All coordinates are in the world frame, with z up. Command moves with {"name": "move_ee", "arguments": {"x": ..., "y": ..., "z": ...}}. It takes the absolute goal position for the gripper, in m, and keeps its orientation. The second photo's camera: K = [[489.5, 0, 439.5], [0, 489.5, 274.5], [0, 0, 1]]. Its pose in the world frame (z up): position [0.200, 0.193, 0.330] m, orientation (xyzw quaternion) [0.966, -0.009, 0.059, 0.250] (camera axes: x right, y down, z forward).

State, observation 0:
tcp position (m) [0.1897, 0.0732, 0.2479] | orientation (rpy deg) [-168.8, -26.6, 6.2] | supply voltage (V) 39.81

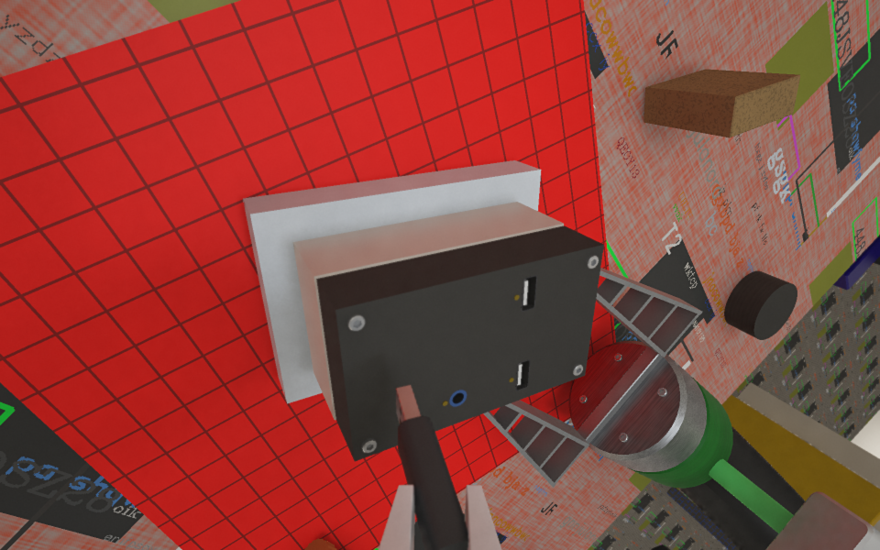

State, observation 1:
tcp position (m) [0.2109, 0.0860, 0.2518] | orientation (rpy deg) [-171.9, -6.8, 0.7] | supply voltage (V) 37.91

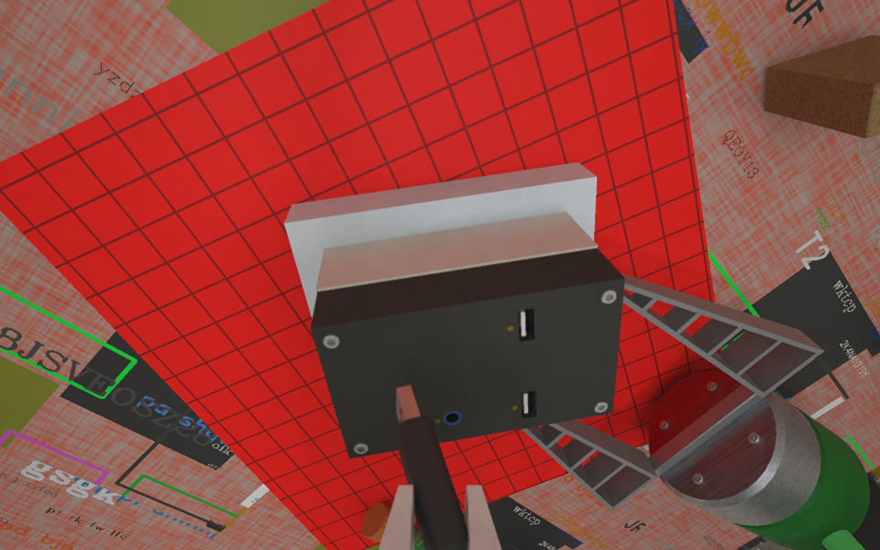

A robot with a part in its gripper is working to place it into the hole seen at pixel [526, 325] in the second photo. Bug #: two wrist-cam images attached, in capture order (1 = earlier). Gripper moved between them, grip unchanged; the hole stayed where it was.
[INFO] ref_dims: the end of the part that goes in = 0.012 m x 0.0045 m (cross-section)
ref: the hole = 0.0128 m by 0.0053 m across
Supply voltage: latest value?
37.91 V
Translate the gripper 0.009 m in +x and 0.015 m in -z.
{"name": "move_ee", "arguments": {"x": 0.2199, "y": 0.0860, "z": 0.2368}}
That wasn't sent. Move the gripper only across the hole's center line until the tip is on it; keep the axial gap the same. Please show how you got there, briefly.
Now at [0.2109, 0.0860, 0.2518]
Move by [0.0419, 0.0093, 0.0000]
x: 0.2109 + 0.0419 = 0.2528
y: 0.0860 + 0.0093 = 0.0953
z: 0.2518 + 0.0000 = 0.2518
Answer: {"name": "move_ee", "arguments": {"x": 0.2528, "y": 0.0953, "z": 0.2518}}
